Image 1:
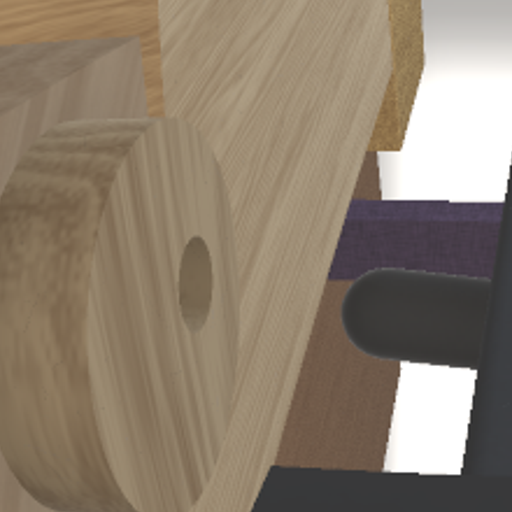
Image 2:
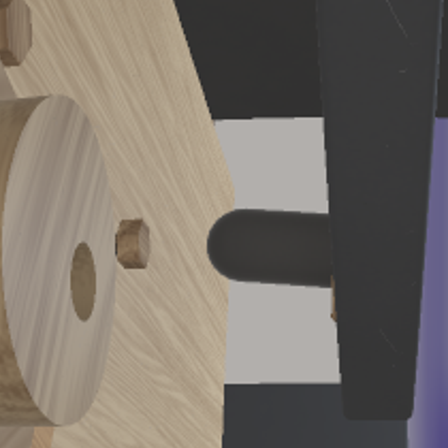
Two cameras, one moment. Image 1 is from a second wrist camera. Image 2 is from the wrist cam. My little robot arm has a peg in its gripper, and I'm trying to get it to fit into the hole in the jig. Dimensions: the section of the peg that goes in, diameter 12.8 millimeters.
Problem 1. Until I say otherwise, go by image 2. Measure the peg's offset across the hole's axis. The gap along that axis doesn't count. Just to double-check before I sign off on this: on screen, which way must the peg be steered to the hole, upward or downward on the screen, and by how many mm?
Downward, 6.2 mm

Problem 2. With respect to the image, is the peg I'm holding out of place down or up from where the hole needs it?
up

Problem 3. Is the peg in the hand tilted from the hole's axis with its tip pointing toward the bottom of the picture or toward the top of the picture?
up

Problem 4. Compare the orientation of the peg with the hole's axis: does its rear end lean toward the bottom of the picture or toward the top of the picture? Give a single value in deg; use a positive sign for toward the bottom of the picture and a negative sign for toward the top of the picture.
5

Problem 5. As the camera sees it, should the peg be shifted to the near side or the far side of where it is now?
the far side

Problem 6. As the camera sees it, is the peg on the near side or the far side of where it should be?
the near side
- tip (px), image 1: (342, 308)
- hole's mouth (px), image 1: (196, 284)
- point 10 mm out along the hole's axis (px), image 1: (257, 285)
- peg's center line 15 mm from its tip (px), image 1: (448, 320)
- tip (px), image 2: (208, 243)
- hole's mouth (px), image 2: (83, 281)
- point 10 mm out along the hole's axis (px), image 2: (134, 279)
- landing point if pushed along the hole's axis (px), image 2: (71, 248)
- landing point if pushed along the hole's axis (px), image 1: (175, 303)
